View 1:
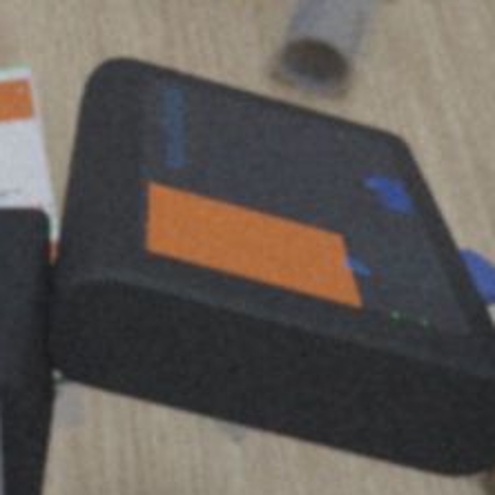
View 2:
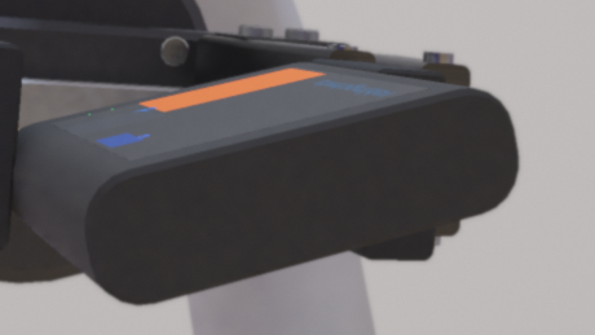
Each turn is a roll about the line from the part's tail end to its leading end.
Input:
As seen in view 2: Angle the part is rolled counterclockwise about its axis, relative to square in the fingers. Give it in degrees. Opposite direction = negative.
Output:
+16
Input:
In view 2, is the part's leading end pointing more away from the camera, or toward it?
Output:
Toward
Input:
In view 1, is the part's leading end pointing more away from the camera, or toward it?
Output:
Away
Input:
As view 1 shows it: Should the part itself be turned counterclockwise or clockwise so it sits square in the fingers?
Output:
Counterclockwise
